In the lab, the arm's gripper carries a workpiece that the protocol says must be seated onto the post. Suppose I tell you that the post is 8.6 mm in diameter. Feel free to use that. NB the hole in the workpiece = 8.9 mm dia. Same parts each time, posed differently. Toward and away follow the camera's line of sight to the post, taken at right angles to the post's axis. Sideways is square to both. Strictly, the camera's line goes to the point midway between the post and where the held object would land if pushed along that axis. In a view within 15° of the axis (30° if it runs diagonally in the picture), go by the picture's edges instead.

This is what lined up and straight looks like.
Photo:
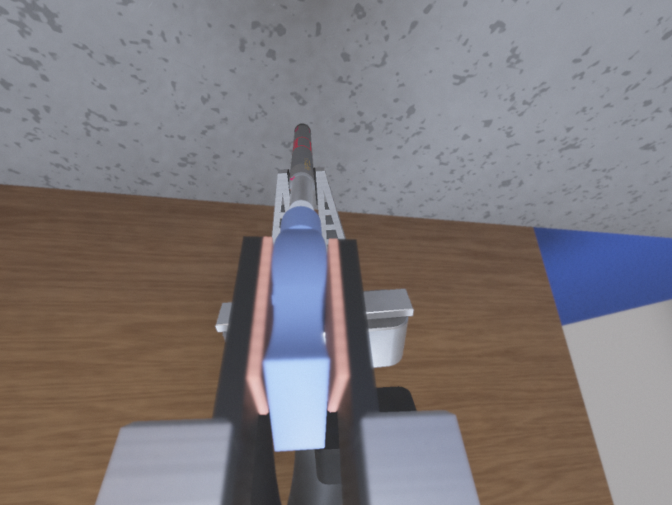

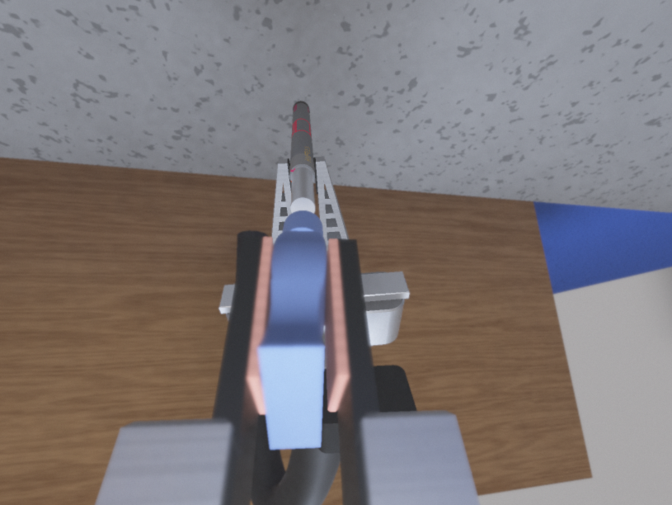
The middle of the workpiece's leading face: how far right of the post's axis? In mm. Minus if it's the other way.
0.0
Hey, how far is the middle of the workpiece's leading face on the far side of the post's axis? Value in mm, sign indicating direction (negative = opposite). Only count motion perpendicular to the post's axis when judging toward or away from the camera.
0.0
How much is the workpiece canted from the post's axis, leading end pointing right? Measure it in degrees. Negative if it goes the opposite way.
2
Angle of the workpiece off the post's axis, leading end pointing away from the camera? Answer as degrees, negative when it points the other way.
9
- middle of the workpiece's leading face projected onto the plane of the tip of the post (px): (302, 208)
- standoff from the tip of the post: 12.7 mm

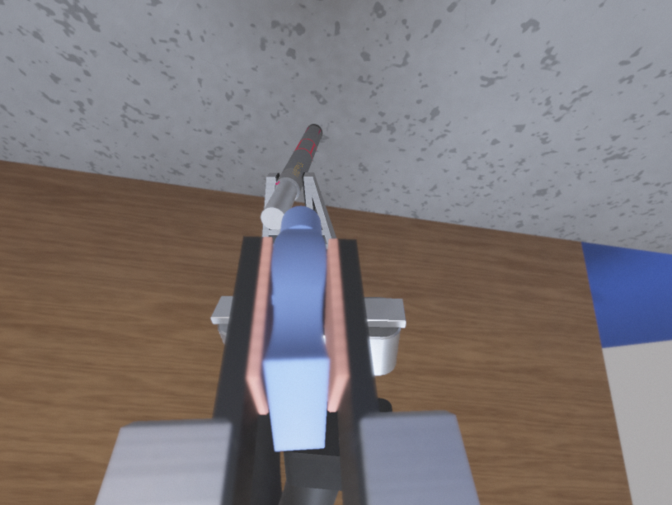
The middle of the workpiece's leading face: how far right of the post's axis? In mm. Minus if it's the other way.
9.1
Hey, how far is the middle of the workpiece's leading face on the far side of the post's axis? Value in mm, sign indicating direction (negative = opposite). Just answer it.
-6.8
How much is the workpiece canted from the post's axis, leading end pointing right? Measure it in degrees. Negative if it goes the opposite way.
-7
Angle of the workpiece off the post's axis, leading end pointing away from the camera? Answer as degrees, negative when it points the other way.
4
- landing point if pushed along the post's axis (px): (304, 213)
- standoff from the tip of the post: 7.8 mm

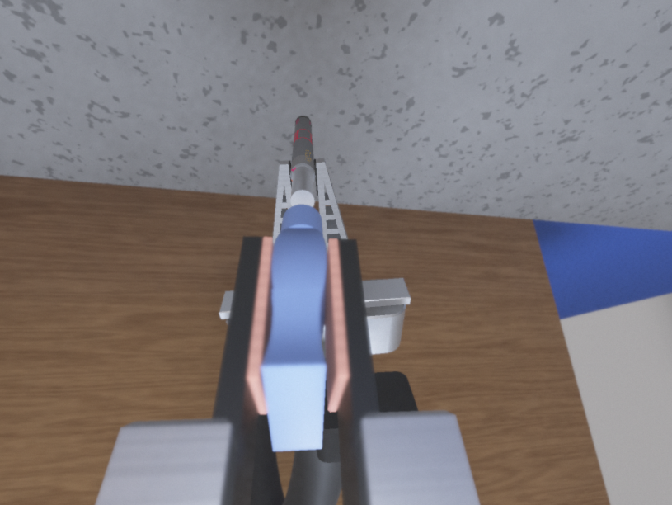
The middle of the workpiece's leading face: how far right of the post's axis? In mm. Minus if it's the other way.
0.0
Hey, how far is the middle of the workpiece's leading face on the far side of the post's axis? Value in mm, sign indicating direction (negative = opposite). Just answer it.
0.0
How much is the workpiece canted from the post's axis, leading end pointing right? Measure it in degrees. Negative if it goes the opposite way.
1
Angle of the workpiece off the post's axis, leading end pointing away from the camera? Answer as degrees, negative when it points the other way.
0
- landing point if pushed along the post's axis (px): (302, 201)
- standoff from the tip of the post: 16.2 mm

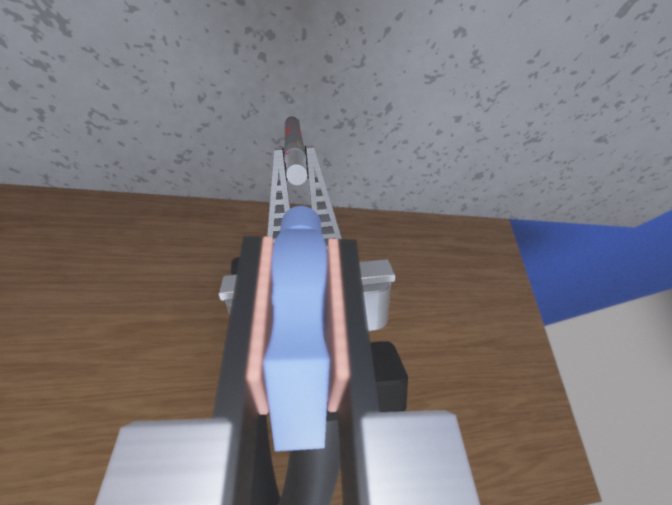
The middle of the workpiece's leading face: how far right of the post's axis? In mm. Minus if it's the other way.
0.1
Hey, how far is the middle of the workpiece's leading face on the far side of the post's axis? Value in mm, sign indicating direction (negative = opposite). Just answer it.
3.7
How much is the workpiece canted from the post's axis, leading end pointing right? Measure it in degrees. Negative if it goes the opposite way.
3
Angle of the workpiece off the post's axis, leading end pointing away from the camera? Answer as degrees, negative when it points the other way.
-2
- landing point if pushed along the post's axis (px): (297, 183)
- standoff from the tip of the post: 40.7 mm

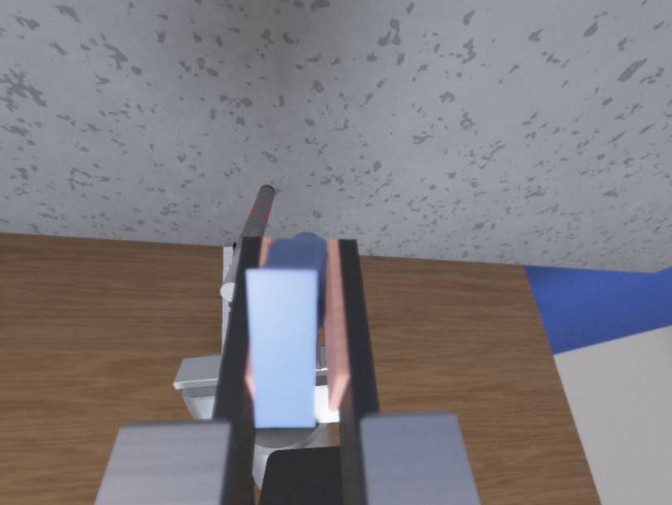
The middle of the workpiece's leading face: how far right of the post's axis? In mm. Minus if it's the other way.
22.1
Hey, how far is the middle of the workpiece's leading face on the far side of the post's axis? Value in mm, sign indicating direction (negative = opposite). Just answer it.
-25.8
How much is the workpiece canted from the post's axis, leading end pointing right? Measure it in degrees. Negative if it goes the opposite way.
6
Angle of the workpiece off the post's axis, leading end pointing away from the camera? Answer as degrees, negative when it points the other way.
13
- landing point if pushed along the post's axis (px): (306, 243)
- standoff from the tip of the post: 5.3 mm

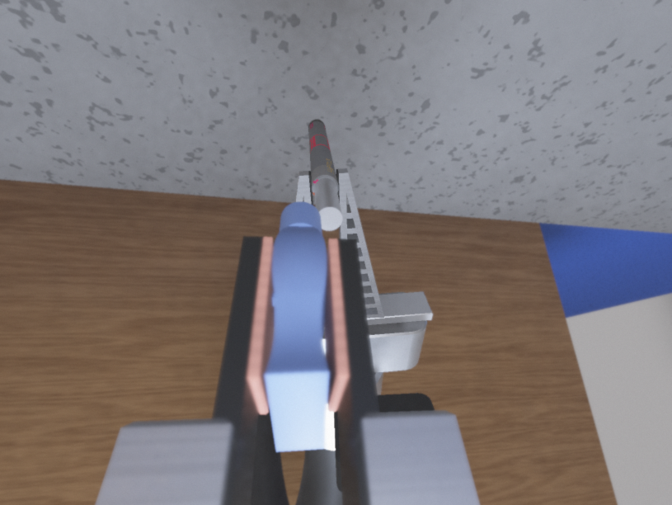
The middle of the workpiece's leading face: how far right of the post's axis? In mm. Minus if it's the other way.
-9.2
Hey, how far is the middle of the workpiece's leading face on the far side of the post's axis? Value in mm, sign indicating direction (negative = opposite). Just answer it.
-1.2
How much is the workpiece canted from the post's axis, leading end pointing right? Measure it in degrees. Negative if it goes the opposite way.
0
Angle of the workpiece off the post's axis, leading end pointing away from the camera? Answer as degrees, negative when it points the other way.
-2
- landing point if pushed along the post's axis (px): (301, 217)
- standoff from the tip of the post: 1.4 mm

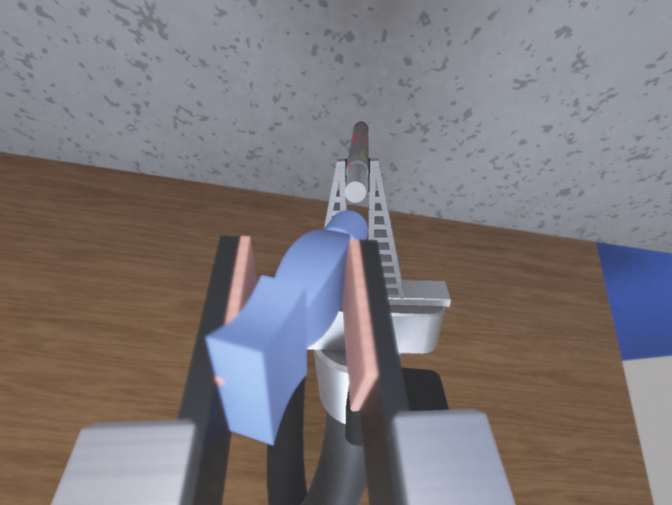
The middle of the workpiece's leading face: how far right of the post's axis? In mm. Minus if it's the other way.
-1.0
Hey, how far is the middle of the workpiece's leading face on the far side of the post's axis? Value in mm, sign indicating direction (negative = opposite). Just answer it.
0.9
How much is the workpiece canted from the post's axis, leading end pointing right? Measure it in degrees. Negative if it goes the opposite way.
12
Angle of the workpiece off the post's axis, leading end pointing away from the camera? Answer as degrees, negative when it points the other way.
0
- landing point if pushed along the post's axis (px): (352, 194)
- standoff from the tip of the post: 30.5 mm
